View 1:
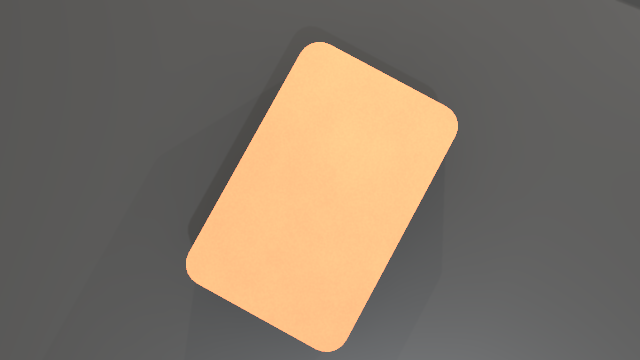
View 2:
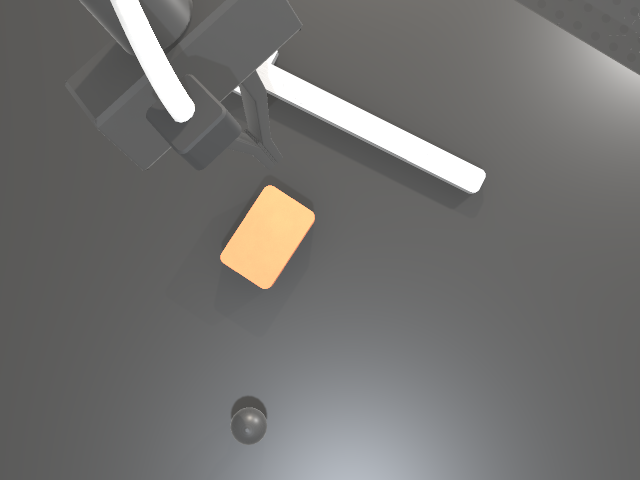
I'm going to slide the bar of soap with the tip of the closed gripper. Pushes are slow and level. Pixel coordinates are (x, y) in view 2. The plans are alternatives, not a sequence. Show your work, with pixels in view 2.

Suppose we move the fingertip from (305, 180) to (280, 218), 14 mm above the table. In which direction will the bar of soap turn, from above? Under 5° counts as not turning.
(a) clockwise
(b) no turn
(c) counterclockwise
Center of mass: (268, 237)
The line of the push goes through the center of mass.
That leaves almost no lever to turn it.
Answer: b

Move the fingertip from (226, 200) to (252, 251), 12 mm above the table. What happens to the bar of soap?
Center of mass: (268, 237)
Looking along the push, its line passes 19 mm right of the center of mass.
Pushing on the right turns it counterclockwise.
Answer: It slides, and turns counterclockwise by about 30° (seen from above).

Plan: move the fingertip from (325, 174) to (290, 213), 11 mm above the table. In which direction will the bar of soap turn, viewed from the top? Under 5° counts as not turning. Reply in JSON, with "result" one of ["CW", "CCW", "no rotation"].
Center of mass: (268, 237)
The line of the push goes through the center of mass.
That leaves almost no lever to turn it.
Answer: {"result": "no rotation"}
